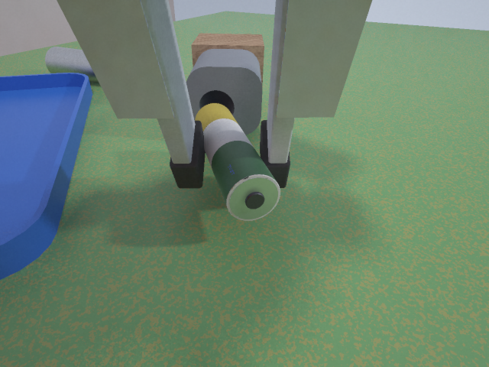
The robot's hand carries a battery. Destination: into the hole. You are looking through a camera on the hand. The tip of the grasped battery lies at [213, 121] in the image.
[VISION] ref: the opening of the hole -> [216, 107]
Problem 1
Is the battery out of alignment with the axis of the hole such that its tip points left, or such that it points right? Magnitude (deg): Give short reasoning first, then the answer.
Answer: Tip at [213, 121]
50 mm back along its center line: [241, 175]
If it were straight, that would be at [201, 177]
The difference has a component of 39.1 px right
At about 2.81 px/mm, that's 39.1 / 2.81 = 13.9 mm
Its back end leans asin(13.9 / 50) = 16° that way, so its tip points left
=> Left, 16°
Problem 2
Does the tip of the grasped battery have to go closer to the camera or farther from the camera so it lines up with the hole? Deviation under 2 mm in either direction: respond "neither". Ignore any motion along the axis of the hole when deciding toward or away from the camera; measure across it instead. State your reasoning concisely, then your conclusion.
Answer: Tip at [213, 121], hole at [216, 107]
Gap along the axis ≈ 17.3 mm
Pushed straight in, it lands at [216, 108]
Its miss has a component of 0.4 px farther from the camera
Scale that way ≈ 1.8 px/mm
Offset = 0.4 / 1.8 = 0.2 mm
=> neither
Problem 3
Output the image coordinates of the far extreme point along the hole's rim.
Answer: [213, 123]
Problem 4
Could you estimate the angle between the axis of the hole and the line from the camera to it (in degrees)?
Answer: 21°
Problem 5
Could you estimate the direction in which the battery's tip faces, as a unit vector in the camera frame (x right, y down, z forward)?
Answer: [-0.28, -0.54, 0.79]
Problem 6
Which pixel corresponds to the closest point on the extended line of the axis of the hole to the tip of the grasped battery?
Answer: [213, 121]
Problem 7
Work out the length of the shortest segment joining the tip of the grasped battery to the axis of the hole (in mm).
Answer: 0.2 mm
